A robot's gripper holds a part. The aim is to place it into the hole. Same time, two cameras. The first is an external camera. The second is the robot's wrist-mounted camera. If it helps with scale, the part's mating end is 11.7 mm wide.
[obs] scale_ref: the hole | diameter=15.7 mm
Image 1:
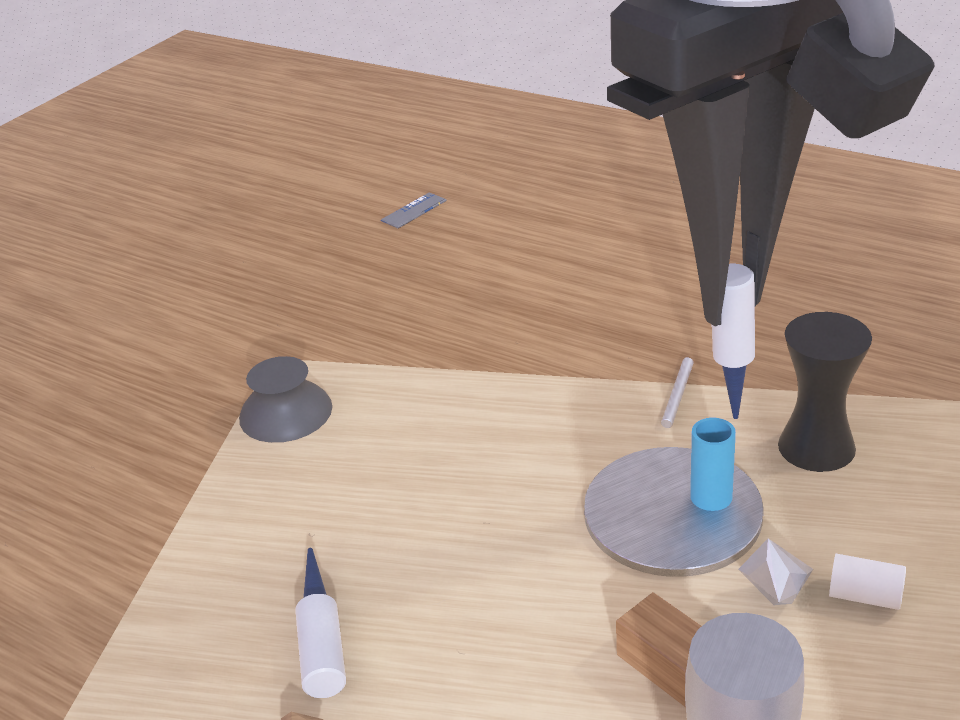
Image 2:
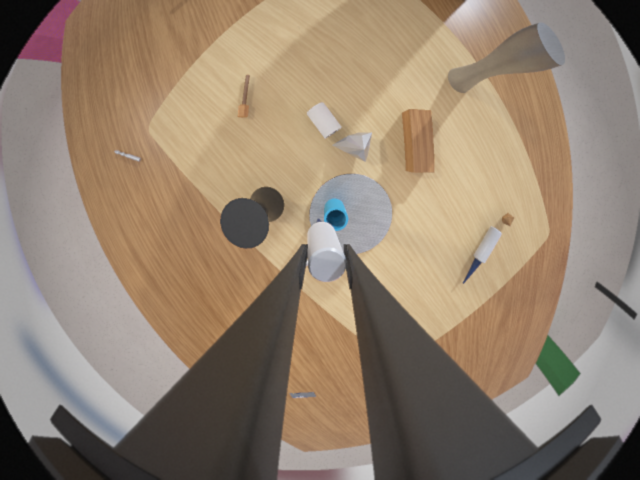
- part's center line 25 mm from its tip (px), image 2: (320, 229)
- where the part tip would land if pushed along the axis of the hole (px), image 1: (735, 417)
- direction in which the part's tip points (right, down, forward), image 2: [-0.08, -0.36, 0.93]

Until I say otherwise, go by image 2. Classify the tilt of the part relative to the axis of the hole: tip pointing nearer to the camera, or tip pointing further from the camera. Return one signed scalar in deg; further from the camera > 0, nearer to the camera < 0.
0.0
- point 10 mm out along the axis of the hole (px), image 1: (714, 413)
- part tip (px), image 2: (318, 219)

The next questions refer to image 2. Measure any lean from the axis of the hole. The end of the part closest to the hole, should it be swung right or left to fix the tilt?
It should be swung right.

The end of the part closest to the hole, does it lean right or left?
It leans left.
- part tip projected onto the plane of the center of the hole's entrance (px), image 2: (318, 219)

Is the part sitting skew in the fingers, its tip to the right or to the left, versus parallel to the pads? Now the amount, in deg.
left, 4.8°
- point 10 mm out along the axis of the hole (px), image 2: (336, 222)
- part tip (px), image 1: (735, 417)
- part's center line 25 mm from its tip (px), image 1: (734, 374)
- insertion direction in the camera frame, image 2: [0.00, -0.36, 0.93]
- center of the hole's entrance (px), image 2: (336, 219)

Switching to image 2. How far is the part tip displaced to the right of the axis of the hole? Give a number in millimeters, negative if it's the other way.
-14

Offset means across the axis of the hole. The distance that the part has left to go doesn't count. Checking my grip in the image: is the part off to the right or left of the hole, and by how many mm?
Left, 14 mm
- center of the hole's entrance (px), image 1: (713, 431)

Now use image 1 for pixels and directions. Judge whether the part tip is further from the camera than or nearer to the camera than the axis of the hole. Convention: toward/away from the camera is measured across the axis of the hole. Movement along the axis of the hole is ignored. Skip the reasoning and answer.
further

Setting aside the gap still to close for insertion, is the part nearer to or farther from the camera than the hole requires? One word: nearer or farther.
farther
